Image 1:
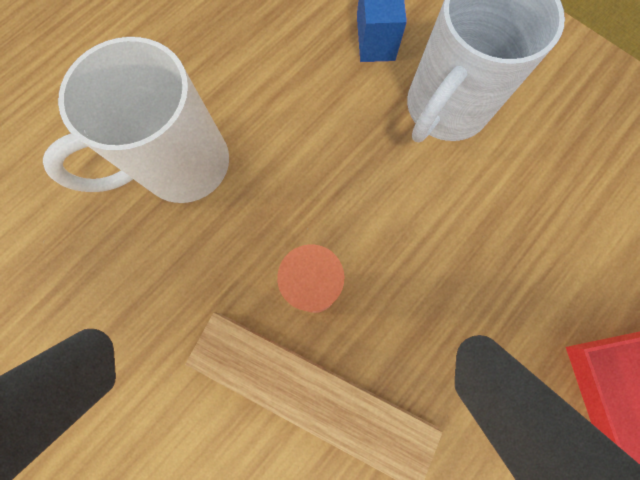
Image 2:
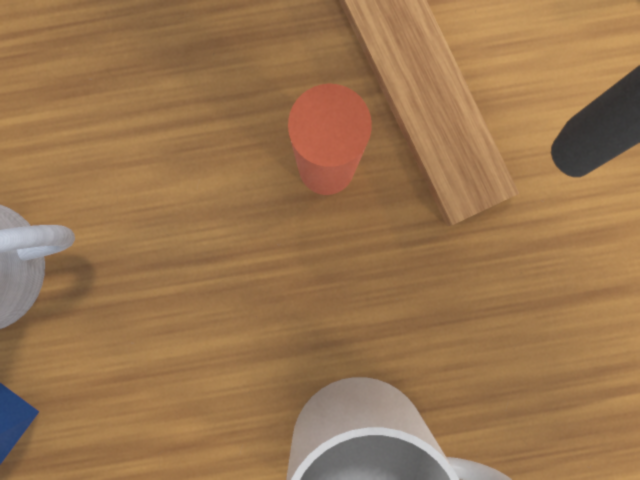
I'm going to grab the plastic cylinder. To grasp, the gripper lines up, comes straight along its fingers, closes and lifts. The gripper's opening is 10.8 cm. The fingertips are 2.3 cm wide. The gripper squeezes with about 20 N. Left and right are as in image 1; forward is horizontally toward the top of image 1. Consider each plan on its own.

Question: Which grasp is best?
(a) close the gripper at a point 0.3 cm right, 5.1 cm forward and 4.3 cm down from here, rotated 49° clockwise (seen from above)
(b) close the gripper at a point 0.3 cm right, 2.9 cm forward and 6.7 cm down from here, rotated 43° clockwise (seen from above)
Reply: (b)

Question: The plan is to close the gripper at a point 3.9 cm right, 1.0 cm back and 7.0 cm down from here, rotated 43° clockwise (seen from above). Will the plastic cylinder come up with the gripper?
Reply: No

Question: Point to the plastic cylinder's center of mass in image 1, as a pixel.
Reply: (313, 286)

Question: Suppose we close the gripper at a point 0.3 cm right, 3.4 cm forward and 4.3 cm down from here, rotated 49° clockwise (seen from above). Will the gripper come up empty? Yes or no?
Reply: Yes

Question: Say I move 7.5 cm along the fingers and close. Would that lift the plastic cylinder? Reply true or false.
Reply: true

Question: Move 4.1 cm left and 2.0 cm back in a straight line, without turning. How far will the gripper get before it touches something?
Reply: All the way

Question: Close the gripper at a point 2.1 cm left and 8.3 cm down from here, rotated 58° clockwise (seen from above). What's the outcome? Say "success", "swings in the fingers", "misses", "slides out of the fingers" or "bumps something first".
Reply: misses

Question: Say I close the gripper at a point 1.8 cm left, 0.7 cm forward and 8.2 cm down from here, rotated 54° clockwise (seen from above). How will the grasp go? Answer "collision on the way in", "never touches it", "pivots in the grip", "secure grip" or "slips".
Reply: never touches it

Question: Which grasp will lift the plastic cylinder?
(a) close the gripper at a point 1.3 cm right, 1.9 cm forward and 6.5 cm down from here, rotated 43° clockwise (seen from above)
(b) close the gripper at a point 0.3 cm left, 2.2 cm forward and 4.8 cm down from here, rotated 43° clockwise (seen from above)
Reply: (a)
